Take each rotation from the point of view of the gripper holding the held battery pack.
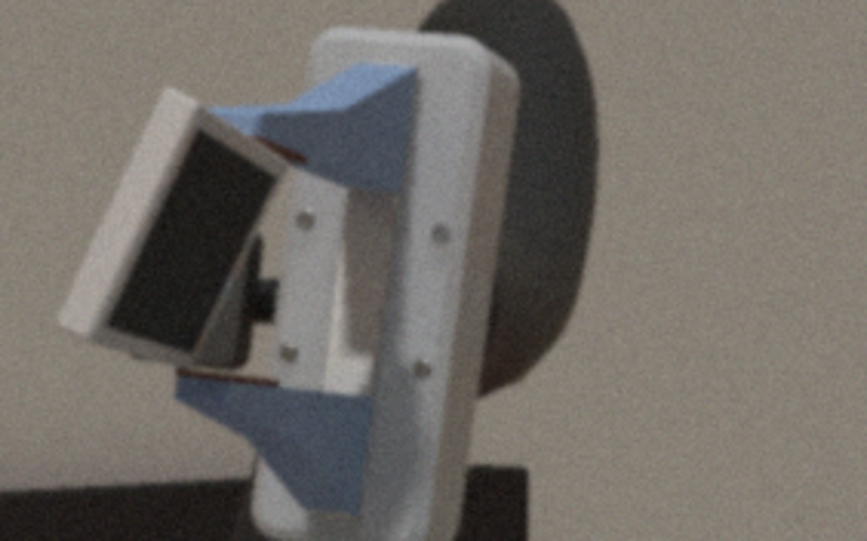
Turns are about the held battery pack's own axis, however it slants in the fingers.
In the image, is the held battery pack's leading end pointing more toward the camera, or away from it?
Toward

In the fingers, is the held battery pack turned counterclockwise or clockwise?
Counterclockwise
